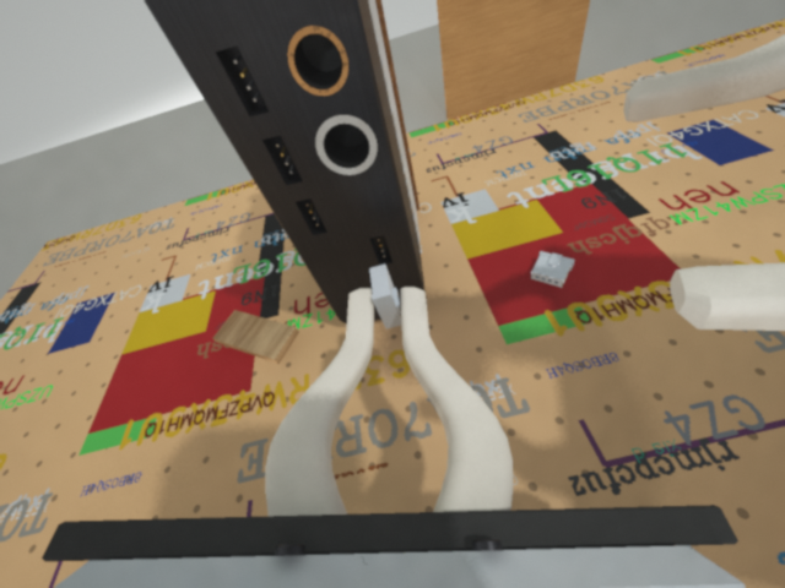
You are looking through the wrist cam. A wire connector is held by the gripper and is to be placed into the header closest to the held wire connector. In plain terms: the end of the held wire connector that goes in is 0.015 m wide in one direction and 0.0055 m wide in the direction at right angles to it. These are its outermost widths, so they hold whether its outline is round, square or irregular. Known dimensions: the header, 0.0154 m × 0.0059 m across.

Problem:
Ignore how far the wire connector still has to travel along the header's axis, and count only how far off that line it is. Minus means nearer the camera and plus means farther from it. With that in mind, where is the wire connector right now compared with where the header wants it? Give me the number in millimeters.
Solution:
-5 mm
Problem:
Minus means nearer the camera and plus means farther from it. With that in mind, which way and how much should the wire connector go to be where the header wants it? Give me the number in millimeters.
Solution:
+5 mm
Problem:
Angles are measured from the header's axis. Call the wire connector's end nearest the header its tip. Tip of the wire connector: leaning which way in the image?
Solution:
Left
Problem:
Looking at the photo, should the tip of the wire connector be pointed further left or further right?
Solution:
It should be pointed further right.
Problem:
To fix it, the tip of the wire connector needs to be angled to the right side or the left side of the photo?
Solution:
It needs to be angled to the right side.
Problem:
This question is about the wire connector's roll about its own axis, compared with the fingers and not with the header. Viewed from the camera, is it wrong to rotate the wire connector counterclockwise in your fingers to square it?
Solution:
Yes
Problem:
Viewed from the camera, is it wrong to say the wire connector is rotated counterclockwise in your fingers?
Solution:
No
